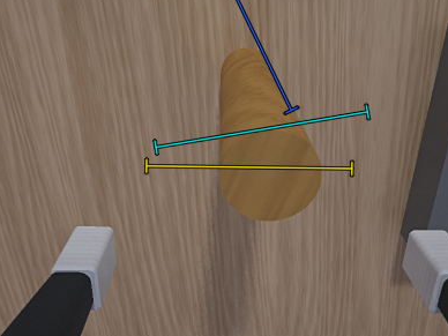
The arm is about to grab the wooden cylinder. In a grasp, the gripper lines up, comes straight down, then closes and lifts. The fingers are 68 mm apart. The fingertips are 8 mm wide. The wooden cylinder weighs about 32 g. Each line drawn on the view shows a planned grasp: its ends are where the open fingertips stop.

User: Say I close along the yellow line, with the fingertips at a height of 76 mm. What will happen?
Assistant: A finger catches its edge, and pushes it aside.
